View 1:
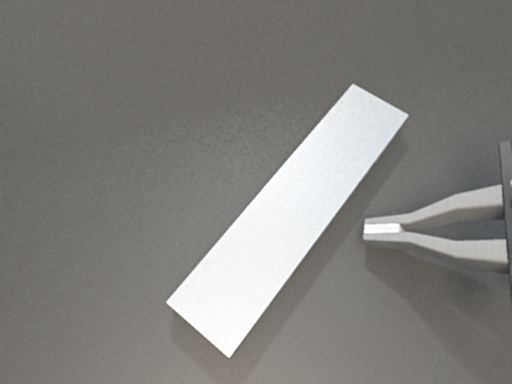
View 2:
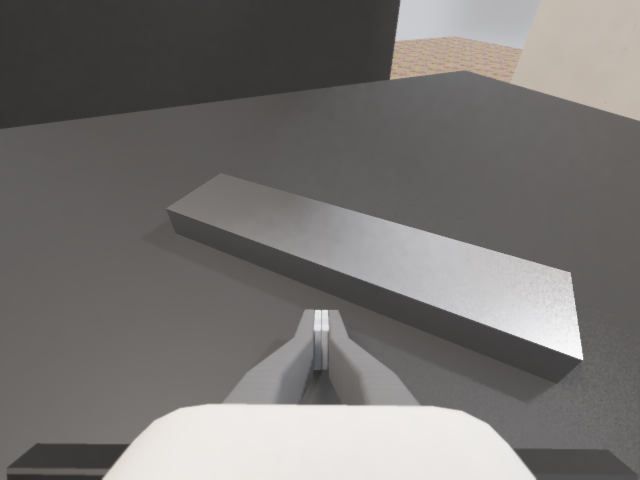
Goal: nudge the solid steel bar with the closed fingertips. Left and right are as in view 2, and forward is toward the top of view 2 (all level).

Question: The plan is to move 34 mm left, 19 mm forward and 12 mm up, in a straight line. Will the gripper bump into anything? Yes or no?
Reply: No

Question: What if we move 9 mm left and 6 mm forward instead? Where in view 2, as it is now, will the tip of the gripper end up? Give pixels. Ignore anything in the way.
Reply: (300, 314)
